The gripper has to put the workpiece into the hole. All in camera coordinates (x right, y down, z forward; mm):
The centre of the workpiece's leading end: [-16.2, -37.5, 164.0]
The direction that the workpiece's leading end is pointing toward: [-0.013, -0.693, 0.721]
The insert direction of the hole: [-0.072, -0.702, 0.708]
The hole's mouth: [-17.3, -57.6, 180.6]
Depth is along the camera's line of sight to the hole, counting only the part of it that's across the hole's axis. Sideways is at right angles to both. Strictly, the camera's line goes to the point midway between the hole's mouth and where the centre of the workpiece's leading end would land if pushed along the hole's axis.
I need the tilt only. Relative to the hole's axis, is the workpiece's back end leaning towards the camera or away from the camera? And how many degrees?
towards, 0.7°
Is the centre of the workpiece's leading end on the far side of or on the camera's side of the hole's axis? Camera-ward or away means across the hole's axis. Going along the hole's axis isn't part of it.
far side
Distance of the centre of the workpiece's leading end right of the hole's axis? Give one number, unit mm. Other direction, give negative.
-0.6
